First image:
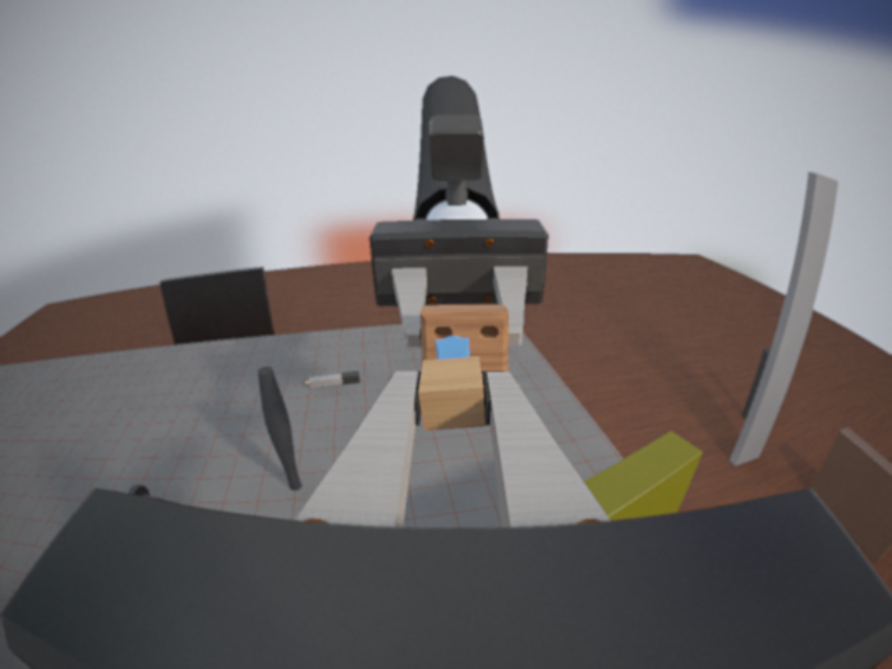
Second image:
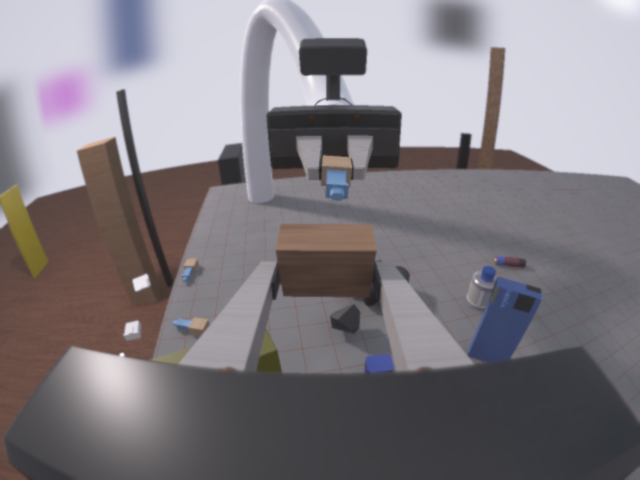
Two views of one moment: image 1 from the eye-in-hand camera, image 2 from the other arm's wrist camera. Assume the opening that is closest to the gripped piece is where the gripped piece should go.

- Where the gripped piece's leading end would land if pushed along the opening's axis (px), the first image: [453, 325]
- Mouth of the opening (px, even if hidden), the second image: [348, 235]
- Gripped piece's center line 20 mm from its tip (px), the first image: [452, 367]
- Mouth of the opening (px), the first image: [442, 332]
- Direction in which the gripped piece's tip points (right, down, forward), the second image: [-0.01, 0.57, -0.82]
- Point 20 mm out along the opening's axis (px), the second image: [346, 207]
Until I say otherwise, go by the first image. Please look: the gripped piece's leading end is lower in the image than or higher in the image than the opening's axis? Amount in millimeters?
Higher, 3.0 mm
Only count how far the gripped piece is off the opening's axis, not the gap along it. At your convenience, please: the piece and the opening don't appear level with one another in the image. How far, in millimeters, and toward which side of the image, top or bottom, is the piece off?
Toward the top, 3.0 mm
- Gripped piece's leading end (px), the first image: [452, 341]
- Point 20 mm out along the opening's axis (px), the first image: [441, 346]
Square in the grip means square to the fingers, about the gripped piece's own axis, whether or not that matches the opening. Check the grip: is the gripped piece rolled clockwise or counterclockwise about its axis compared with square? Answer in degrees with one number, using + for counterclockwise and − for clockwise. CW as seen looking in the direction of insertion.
4.8
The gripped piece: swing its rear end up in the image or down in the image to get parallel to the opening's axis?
Up
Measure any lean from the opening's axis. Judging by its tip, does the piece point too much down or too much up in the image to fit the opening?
up
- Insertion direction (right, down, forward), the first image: [0.00, -0.28, 0.96]
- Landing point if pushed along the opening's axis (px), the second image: [338, 230]
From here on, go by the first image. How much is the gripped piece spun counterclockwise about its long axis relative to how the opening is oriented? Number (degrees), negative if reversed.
3.9
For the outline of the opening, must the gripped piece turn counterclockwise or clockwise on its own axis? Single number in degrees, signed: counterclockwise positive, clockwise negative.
-3.9
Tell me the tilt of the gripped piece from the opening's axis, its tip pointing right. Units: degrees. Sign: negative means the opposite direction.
-0.2
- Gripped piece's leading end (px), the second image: [337, 197]
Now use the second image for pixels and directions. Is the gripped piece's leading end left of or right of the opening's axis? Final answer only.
Left
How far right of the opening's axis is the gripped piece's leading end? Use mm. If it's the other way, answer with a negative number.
-4.0
